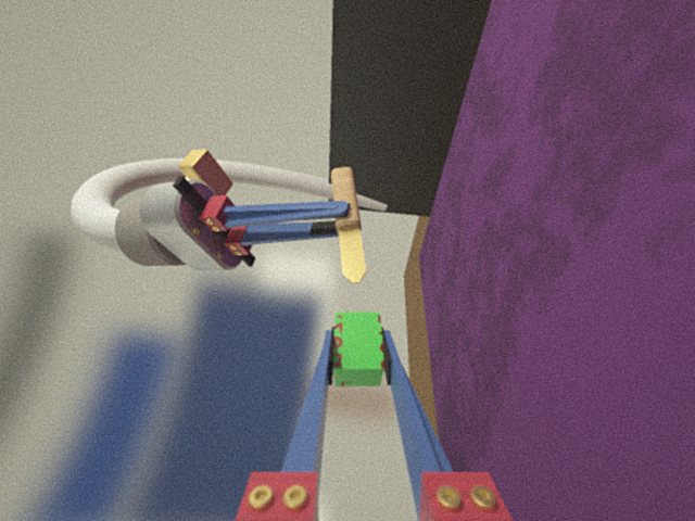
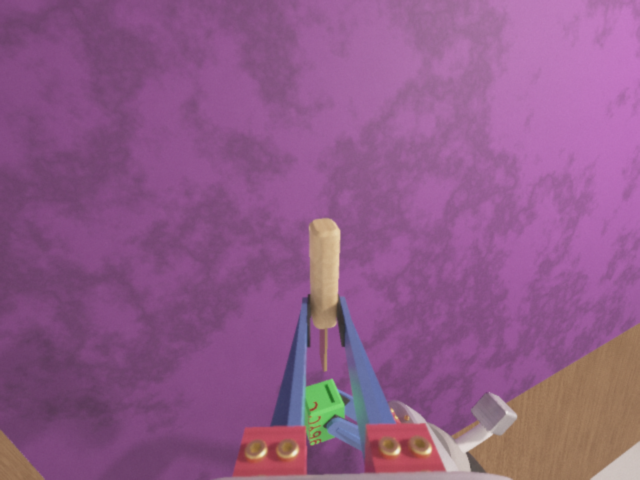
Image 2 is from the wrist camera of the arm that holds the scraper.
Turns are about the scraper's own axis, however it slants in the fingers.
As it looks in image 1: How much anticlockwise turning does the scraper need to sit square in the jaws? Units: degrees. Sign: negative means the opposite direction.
12
